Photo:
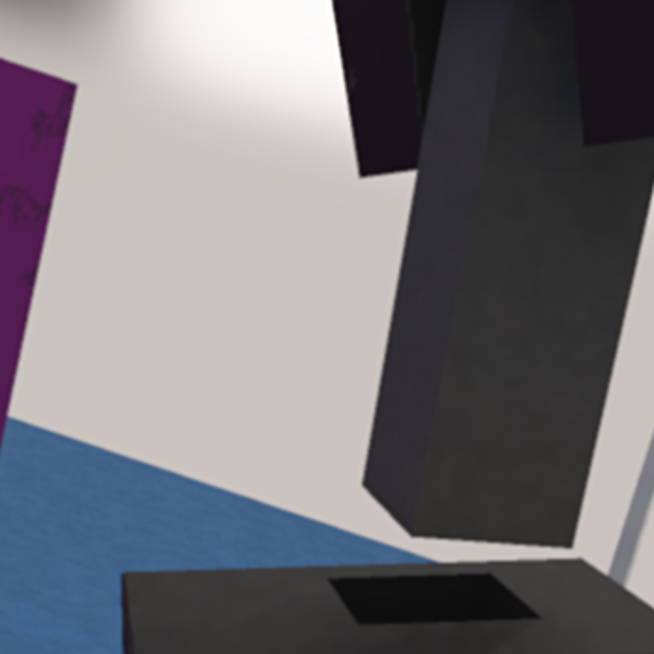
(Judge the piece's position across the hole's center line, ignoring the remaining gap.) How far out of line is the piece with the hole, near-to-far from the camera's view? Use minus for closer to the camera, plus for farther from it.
+1.6 mm
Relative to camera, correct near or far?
Near
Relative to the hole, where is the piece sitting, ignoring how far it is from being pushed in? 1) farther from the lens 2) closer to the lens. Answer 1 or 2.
1
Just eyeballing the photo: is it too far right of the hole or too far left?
It's too far right.
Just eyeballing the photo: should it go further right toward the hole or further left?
It should go further left.
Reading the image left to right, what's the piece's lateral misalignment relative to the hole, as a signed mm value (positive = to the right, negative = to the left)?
+2.2 mm
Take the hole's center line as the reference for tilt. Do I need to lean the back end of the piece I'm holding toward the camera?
No.
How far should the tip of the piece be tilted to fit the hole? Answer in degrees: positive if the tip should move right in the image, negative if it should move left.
+9°
